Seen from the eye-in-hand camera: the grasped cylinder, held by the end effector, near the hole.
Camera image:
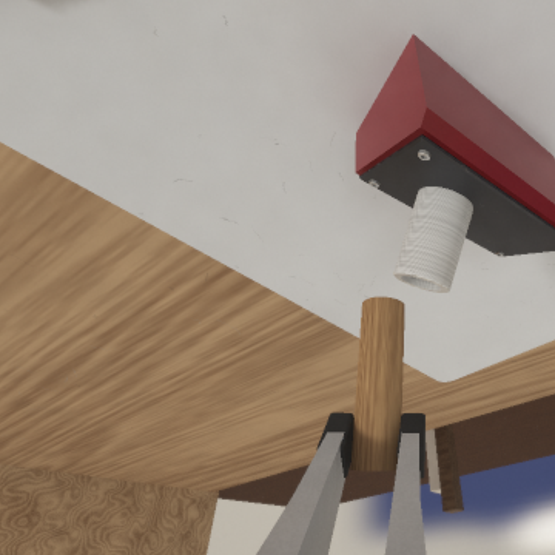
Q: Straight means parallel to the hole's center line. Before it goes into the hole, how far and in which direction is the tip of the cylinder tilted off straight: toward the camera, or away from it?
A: 16.7° away from the camera

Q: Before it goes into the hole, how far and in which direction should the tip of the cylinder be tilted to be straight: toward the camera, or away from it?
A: 16.7° toward the camera

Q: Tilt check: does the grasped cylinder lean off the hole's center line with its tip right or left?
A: Left

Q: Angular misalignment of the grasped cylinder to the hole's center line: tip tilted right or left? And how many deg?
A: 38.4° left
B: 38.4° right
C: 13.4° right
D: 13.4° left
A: D

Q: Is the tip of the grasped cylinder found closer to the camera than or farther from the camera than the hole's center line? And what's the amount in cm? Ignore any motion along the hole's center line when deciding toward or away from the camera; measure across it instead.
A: Can't tell exactly from this view: probably between 0.70 cm closer and 0.70 cm farther. A closer look or another angle would help.

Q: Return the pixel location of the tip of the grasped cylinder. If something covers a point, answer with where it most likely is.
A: [383, 305]

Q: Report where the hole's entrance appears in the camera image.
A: [421, 283]

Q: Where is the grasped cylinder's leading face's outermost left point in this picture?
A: [362, 303]

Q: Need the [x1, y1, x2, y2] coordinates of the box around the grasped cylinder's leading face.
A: [362, 296, 405, 313]

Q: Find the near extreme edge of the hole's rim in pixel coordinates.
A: [423, 279]

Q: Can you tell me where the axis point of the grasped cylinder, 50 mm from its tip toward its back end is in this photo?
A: [377, 431]

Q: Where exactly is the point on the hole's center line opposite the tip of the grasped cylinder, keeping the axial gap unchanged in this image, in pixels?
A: [412, 315]

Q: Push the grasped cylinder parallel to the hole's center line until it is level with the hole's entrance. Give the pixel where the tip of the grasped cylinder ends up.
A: [393, 272]

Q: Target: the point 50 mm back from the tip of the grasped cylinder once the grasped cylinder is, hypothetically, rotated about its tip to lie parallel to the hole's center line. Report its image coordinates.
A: [347, 424]

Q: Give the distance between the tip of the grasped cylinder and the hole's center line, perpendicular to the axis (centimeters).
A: 1.34 cm
